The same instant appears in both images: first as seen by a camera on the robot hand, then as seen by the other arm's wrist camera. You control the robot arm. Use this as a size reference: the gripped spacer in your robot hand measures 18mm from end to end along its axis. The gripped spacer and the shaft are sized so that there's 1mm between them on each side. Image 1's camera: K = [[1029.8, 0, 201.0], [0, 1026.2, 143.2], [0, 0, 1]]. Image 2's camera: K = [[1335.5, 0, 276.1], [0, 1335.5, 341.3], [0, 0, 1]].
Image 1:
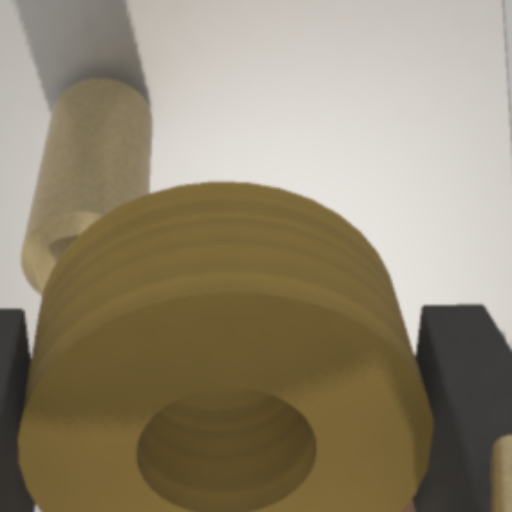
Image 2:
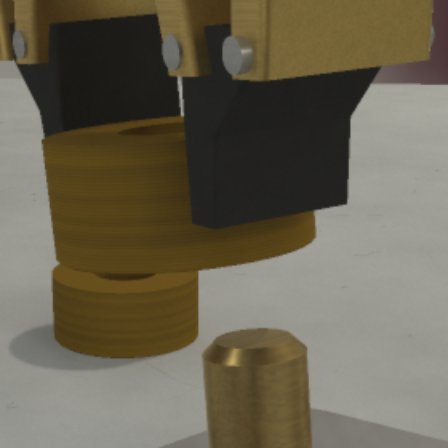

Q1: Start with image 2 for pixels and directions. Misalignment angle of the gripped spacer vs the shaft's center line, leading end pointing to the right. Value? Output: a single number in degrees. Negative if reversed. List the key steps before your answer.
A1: Leading end at [187, 246]
10 mm back along its center line: [180, 181]
If it were straight, that would be at [182, 181]
The difference has a component of 1.4 px to the left
At about 6.59 px/mm, that's 1.4 / 6.59 = 0.2 mm
Its rear end leans asin(0.2 / 10) = 1° that way, so its leading end points to the right
=> 1
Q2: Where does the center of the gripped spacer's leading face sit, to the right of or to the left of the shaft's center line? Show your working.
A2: Leading end at [187, 246], shaft at [253, 338]
Gap along the axis ≈ 11.8 mm
Pushed straight on, it lands at [192, 320]
Its miss has a component of 59.5 px to the left
Scale that way ≈ 6.61 px/mm
Offset = 59.5 / 6.61 = 9.0 mm
=> left
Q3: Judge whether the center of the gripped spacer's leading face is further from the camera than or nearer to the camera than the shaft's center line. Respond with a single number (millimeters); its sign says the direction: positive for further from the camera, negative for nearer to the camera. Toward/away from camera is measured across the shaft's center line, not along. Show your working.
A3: Image 2: leading end at [187, 246], shaft at [253, 338]
Image 1: leading end at [218, 329], shaft at [82, 273]
Let g be the gap along the axis, d the offset away from image 2's camera, and s the offset to the right in image 2
s ≈ -9.0 mm
In image 2 it looks 14.8 mm out along the axis: 0.97 g + 0.25 d + 0.01 s = 14.8
In image 1 it looks 15.8 mm across the axis (right is positive): 0.94 d - 0.34 s = 15.8
Solving: g = 11.9 mm, d = 13.6 mm
=> 13.6
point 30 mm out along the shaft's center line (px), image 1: [56, 467]
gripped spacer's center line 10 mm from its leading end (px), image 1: [222, 393]
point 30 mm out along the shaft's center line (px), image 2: [240, 132]
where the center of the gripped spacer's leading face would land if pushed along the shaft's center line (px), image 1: [215, 263]
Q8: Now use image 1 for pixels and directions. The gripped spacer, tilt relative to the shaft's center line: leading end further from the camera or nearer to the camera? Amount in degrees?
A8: 1 degree further
